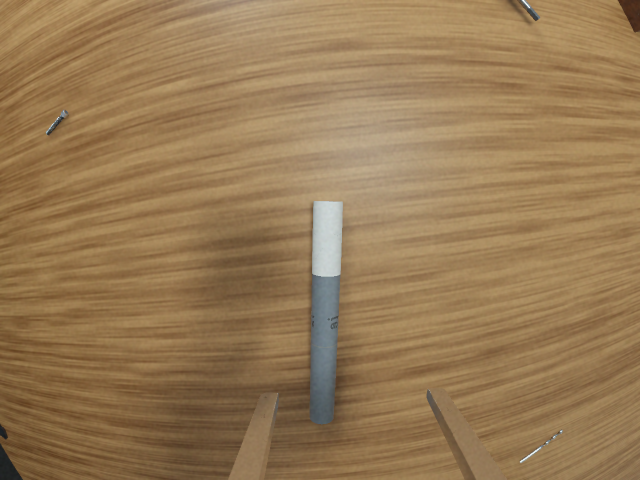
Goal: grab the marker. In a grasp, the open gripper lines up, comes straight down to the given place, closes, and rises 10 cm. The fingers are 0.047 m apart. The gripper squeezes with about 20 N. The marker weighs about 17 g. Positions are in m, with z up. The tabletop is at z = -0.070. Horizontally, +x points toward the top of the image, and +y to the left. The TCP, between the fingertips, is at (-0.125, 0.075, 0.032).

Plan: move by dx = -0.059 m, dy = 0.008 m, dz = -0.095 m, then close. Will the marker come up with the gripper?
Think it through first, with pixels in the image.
Open fingertips: (288, 388) and (361, 388)
Their height above the table: 0.007 m
Way in: clear.
The fingers overlap it by 0.009 m from their tips.
Width at the pads: 0.015 m
Once gripped, the pads press on it head-on.
Weight: about 17 g
Center of mass: (324, 322), 0.047 m horizontally from the middle of where it's gripped
The pads can hold that.
Answer: Yes
